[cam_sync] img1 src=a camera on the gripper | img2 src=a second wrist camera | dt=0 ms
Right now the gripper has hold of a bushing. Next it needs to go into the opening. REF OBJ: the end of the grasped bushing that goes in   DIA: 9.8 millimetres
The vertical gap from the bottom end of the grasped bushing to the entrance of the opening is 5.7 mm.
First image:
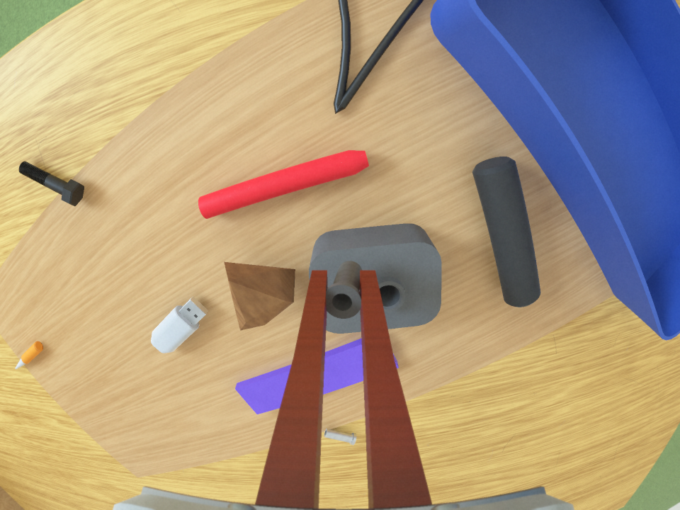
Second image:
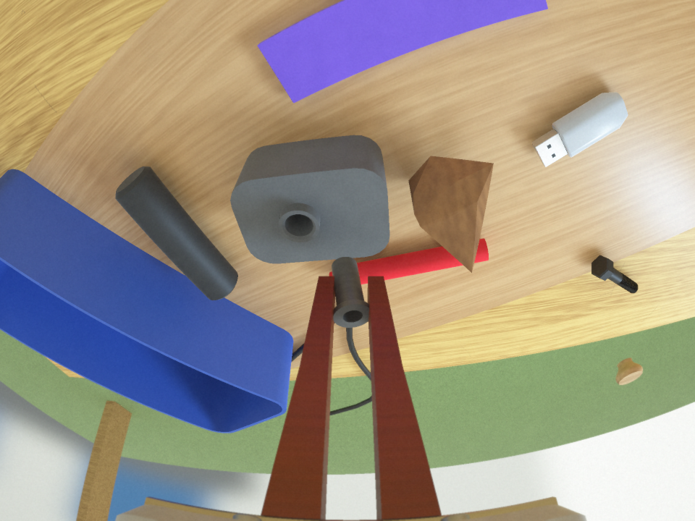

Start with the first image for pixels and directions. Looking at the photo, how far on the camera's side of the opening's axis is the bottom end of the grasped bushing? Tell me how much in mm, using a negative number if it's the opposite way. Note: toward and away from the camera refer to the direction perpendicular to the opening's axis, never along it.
17.0

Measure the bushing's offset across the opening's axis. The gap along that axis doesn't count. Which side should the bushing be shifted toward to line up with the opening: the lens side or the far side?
the far side

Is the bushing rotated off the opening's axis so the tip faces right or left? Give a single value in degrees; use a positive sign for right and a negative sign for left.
7
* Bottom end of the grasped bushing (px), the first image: (350, 272)
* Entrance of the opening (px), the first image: (388, 297)
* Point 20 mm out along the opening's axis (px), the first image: (393, 322)
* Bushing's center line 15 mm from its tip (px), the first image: (345, 289)
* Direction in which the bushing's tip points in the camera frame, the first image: [0.13, -0.39, 0.91]
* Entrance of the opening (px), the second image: (298, 227)
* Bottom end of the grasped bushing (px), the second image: (344, 266)
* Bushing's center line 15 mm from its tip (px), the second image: (349, 296)
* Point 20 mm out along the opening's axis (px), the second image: (292, 266)
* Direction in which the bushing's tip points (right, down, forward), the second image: [-0.13, -0.71, 0.69]
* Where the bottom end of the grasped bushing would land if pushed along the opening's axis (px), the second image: (344, 255)
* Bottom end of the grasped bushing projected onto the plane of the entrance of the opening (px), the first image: (349, 266)

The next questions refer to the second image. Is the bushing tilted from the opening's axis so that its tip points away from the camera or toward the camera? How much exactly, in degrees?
Away, 1°
